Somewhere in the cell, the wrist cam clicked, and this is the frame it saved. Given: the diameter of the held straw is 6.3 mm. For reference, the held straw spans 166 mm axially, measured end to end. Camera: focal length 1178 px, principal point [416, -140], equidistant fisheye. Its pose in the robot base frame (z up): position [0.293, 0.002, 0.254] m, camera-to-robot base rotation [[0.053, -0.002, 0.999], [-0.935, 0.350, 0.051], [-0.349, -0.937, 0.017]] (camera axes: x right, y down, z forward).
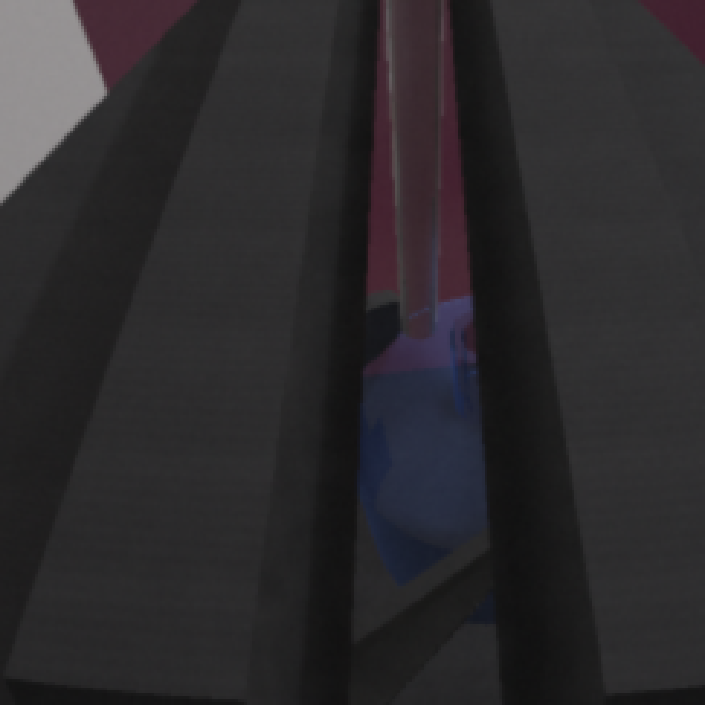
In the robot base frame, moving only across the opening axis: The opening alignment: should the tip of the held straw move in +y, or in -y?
-y

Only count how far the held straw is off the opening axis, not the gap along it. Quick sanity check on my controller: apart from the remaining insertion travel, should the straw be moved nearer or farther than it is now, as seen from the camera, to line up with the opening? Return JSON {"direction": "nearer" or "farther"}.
{"direction": "farther"}

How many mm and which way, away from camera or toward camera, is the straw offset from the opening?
2.5 mm toward the camera.

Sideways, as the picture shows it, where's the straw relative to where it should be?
Too far left

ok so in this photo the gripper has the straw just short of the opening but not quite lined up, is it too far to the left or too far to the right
too far to the left

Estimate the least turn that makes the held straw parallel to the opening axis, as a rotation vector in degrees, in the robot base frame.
[-2, 6, 0]

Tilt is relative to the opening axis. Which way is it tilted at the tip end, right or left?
left

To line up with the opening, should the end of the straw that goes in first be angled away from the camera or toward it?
toward

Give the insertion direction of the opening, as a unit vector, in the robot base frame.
[0.66, 0.24, -0.72]
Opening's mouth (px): [482, 335]
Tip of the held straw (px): [419, 324]
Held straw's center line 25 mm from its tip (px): [418, 268]
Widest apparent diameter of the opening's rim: 43 px
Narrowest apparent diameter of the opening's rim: 37 px
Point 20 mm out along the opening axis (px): [481, 286]
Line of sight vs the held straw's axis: 21°
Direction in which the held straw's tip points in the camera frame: [0.01, 0.69, 0.73]
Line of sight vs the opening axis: 26°
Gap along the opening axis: 12.3 mm
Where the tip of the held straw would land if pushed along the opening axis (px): [423, 352]
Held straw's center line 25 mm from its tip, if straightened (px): [410, 255]
